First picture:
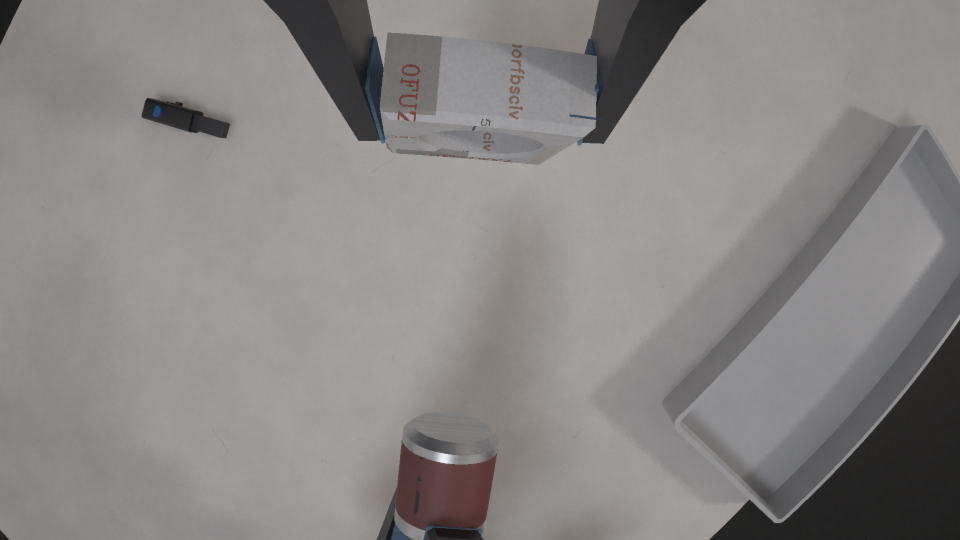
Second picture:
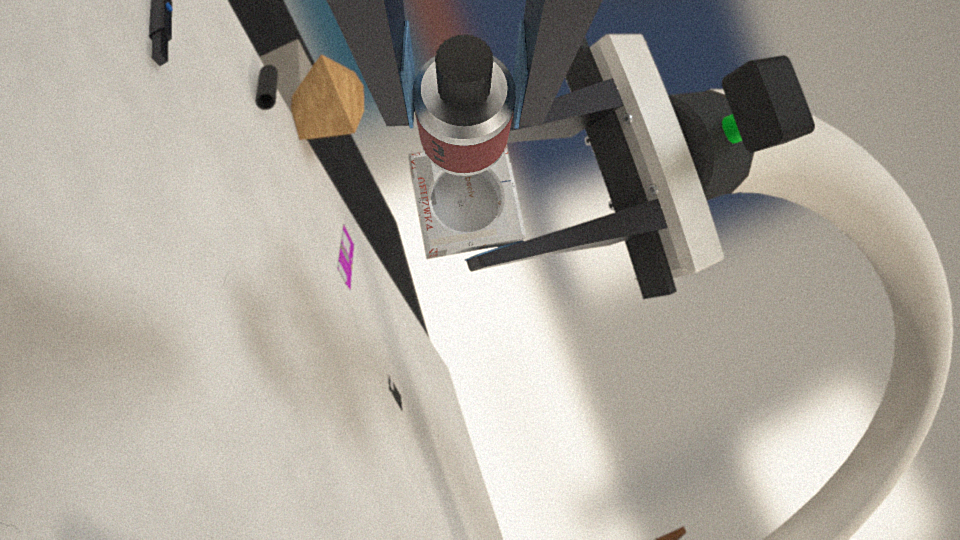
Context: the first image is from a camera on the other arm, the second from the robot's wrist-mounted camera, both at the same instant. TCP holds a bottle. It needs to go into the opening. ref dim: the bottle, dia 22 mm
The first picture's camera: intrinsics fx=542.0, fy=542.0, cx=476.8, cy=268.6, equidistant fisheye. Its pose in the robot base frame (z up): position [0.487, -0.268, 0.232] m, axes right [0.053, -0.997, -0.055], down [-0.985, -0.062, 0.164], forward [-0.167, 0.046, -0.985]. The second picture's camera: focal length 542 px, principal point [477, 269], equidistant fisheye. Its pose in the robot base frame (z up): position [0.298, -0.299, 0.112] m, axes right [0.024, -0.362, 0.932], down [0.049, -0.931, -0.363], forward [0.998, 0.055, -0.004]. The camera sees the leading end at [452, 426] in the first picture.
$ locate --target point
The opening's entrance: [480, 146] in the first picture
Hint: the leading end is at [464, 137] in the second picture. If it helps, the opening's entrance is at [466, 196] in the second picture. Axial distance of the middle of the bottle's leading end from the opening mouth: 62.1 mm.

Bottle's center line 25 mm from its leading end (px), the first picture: [439, 518]
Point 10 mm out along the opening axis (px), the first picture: [477, 192]
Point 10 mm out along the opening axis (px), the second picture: [469, 190]
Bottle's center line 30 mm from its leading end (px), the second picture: [464, 82]
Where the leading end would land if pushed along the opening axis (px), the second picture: [450, 194]
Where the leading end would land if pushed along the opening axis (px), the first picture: [468, 150]

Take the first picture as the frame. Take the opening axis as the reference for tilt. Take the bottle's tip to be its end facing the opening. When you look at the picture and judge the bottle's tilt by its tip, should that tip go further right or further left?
The tip should go further left.

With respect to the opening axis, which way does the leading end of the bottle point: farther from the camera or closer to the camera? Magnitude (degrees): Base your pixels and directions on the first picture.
Closer, 4 degrees

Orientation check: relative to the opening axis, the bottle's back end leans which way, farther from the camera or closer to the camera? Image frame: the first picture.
Farther

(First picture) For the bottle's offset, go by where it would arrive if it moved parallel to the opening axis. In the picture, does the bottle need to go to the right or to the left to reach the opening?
It needs to go to the right.

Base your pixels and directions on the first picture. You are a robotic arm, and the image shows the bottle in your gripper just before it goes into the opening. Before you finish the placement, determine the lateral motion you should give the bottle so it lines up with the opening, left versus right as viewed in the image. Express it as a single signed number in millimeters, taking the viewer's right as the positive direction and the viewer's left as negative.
+2.6 mm

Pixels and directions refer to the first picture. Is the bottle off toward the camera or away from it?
away
